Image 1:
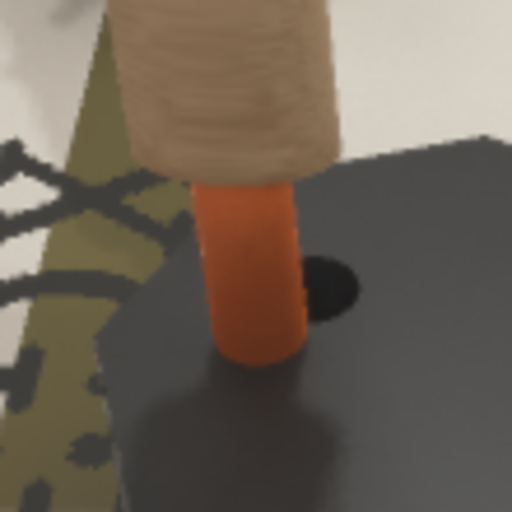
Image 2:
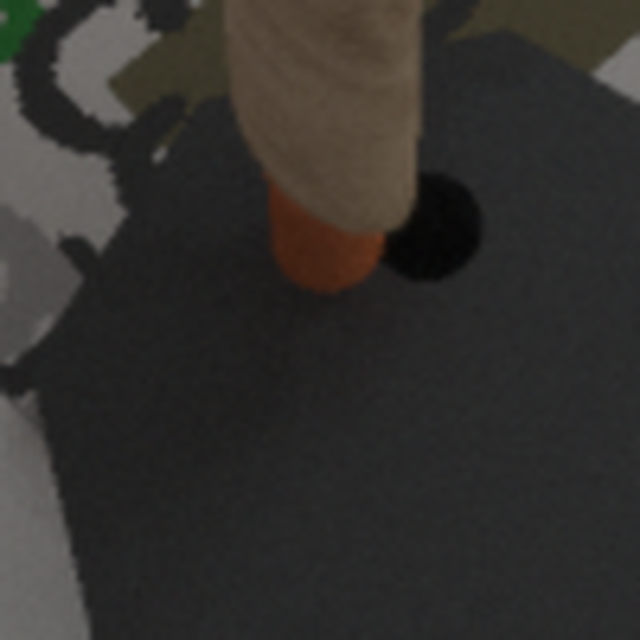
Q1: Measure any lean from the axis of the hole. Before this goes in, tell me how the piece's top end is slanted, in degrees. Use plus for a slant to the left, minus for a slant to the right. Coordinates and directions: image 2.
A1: -2°

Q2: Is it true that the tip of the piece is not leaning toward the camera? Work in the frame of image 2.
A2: No

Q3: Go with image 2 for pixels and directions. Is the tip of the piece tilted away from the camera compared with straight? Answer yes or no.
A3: no

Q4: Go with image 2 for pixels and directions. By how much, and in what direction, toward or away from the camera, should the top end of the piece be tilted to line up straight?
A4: 5° toward the camera

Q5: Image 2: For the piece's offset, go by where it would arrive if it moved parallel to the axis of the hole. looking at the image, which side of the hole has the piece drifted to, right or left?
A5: left

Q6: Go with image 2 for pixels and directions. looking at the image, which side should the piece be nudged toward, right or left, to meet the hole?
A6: right
